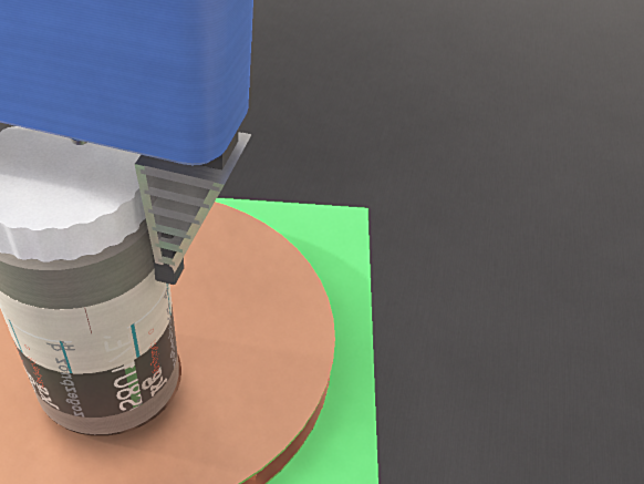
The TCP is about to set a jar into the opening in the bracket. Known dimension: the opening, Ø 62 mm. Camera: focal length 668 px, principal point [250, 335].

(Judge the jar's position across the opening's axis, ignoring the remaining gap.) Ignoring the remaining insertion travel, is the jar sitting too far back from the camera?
No.
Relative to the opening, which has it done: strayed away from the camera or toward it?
toward
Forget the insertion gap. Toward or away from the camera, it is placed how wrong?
Too much toward the camera
